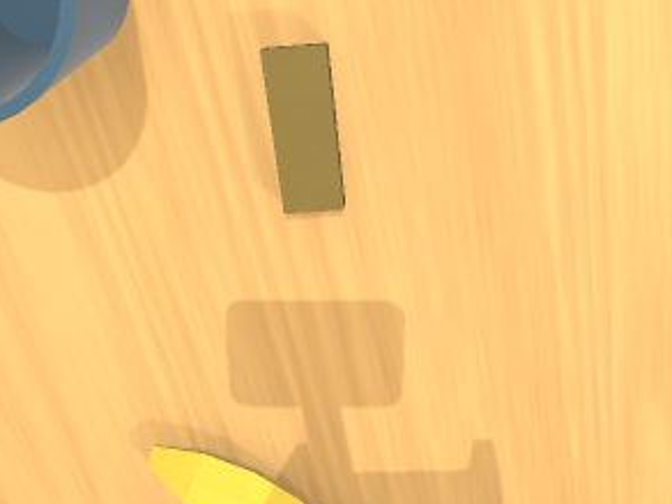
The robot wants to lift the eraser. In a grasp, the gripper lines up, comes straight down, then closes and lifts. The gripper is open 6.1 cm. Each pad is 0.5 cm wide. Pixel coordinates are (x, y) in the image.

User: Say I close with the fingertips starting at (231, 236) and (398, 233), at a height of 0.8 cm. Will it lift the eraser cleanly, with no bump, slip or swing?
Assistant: No.
